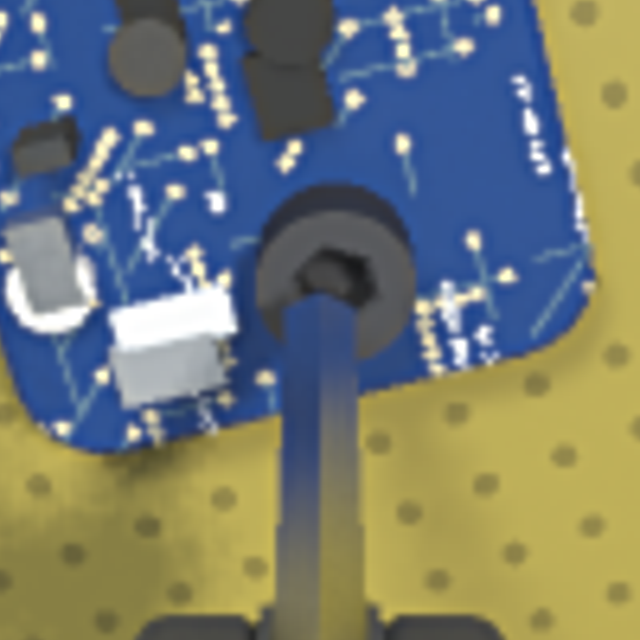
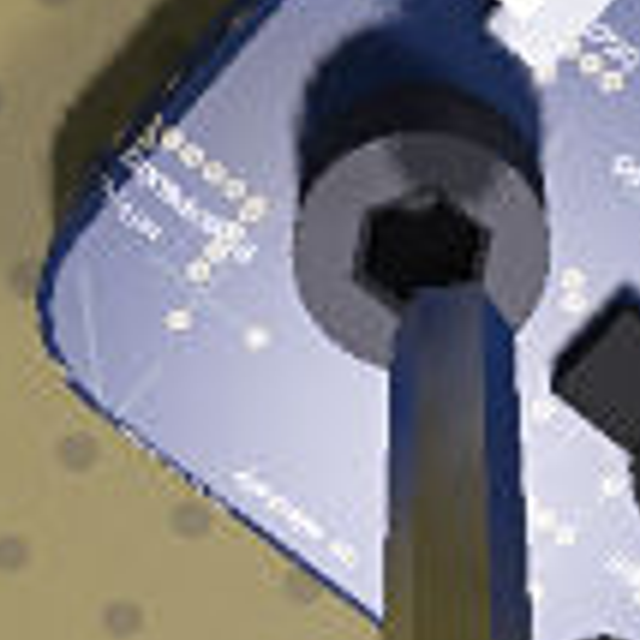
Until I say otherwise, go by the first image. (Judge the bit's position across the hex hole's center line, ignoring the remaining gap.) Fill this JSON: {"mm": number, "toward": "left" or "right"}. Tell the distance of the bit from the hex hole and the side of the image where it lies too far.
{"mm": 1.4, "toward": "left"}
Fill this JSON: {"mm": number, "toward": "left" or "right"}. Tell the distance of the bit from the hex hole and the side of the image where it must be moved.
{"mm": 1.4, "toward": "right"}
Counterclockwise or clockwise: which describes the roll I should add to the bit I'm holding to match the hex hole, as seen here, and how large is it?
Counterclockwise, 14.7°.
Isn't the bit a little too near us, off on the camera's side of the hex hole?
Yes
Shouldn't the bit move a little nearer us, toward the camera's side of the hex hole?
No
